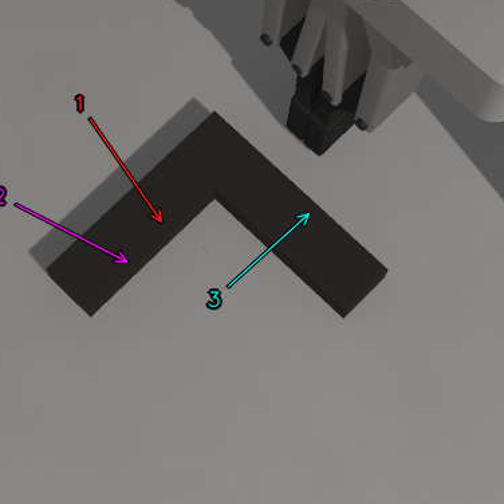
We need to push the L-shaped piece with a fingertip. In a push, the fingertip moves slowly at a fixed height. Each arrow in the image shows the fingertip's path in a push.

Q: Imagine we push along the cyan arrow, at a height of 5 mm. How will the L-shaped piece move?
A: It slides, and turns counterclockwise by about 20° (seen from above).
